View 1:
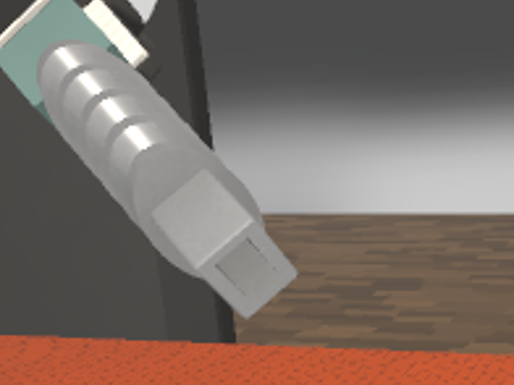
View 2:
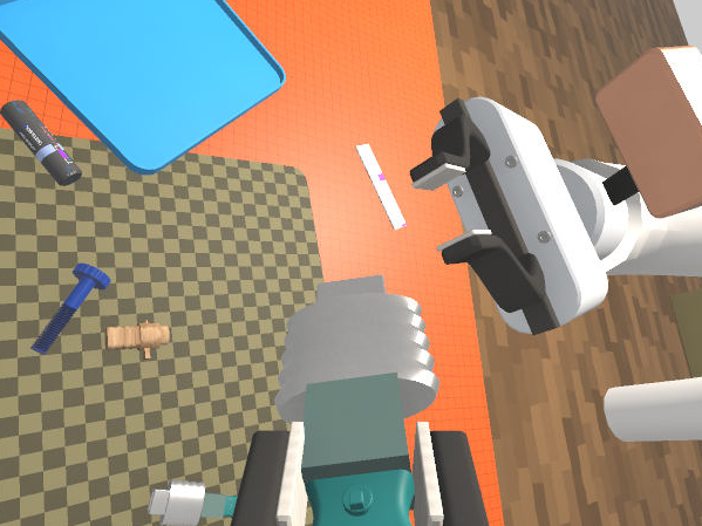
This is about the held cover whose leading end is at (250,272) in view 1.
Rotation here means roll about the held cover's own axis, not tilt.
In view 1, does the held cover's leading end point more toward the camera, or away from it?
Toward

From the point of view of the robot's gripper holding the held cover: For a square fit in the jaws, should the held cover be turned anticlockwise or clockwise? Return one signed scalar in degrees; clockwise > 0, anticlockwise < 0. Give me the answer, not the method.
8

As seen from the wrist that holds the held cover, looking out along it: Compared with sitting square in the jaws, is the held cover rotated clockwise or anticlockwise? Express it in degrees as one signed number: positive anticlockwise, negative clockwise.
8

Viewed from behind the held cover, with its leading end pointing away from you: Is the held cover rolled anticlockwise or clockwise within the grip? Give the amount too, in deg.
Anticlockwise, 8°

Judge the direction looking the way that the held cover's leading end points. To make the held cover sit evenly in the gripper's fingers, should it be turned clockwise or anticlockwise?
Clockwise

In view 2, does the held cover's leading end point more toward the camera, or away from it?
Away
